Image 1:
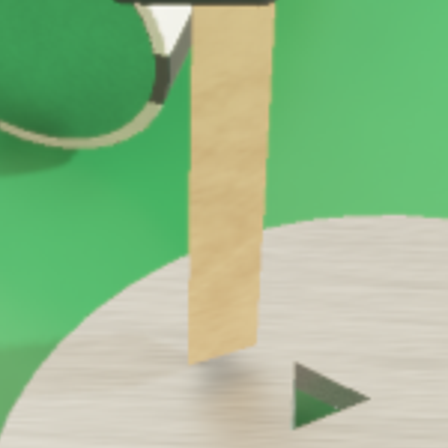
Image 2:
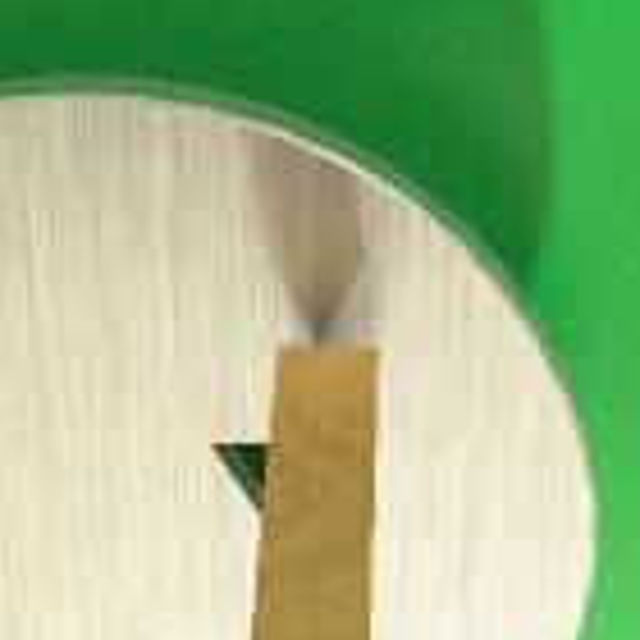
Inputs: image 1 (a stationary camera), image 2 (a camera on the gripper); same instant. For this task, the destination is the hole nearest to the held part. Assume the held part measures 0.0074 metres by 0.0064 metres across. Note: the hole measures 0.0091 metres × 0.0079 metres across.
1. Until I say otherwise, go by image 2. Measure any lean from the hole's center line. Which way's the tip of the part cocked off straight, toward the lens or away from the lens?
Toward
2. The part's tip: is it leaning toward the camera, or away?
toward
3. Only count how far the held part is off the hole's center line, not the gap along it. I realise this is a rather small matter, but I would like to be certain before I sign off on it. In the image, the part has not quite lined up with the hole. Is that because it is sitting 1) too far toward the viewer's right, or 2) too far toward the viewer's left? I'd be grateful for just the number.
1
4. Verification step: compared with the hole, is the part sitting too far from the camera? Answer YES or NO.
NO
